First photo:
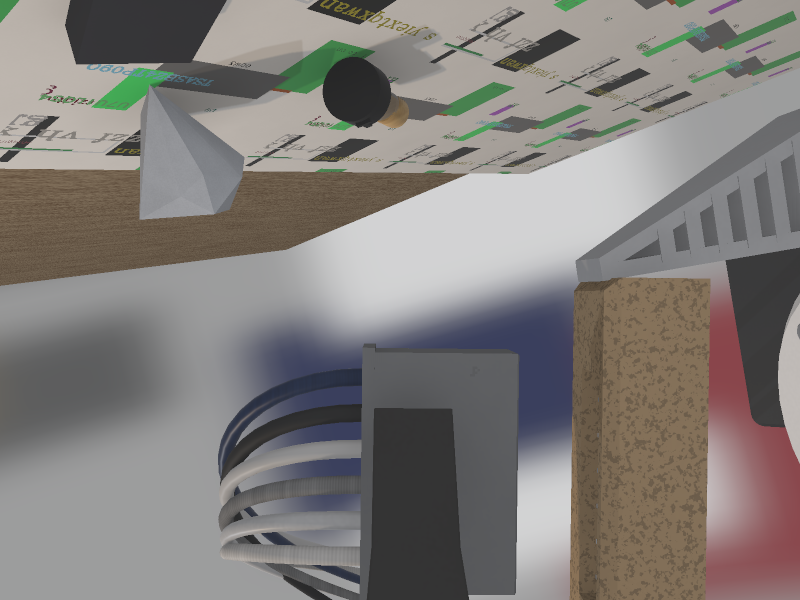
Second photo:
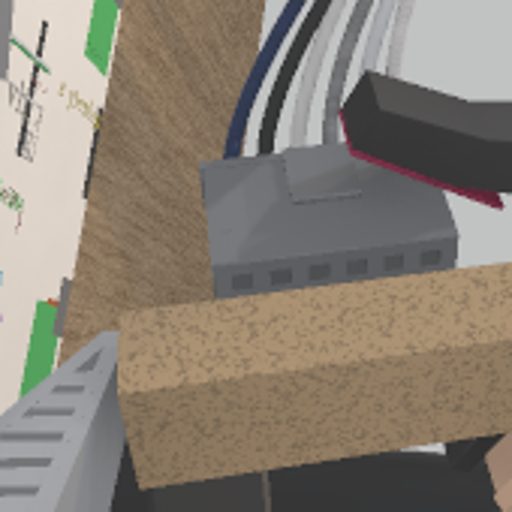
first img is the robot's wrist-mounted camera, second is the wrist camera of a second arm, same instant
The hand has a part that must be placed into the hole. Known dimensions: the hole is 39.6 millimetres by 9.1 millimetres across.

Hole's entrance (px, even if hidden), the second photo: [374, 326]
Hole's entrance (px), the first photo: [588, 488]
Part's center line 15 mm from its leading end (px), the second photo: [324, 207]
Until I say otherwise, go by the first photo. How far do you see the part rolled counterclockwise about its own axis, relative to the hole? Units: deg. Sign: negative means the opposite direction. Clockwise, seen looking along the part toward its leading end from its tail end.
0
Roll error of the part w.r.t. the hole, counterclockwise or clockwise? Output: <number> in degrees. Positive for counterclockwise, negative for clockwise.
0
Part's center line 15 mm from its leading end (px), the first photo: [423, 467]
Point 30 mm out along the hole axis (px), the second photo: [343, 196]
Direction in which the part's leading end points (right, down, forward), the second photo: [0.19, 0.62, -0.77]
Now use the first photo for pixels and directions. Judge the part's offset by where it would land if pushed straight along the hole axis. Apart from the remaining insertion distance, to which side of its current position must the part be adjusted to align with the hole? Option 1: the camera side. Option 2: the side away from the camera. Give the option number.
2
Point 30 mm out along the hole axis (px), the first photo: [410, 487]
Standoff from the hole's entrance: 12.9 mm
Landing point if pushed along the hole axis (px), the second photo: [350, 330]
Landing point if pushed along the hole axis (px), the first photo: [589, 468]
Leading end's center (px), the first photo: [512, 467]
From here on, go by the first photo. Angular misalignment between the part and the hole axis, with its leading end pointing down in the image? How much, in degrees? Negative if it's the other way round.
0
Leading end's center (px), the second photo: [337, 269]
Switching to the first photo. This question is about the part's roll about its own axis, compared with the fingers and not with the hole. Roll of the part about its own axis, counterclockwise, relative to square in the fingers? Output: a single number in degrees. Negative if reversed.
-31
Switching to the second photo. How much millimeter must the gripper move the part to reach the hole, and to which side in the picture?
3.5 mm to the right
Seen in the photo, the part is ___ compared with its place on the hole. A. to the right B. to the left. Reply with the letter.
B
